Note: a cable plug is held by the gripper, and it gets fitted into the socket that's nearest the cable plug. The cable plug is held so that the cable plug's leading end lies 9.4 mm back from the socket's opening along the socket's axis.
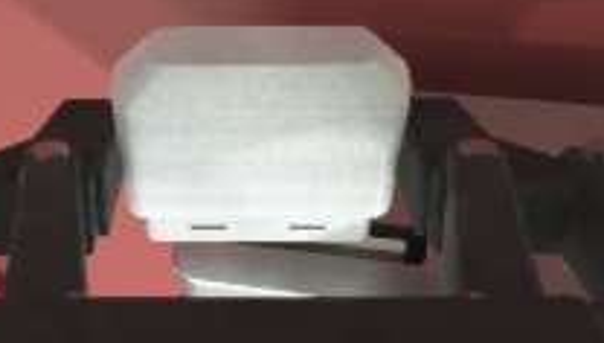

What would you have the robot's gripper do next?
Tilt the cable plug's rear end 6° left and 7° toward the camera, pivoting on its leading end. Turn it 11° clockwise, as seen from its rear end. Shift the cable plug 10.3 mm right and 2.3 mm away from the camera. Then slide it straight in.
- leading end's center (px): (257, 223)
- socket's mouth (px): (321, 234)
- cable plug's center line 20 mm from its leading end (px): (258, 139)
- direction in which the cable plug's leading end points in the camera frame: [0.02, 0.69, 0.73]
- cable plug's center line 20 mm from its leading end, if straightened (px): (246, 153)
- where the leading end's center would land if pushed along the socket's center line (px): (261, 251)
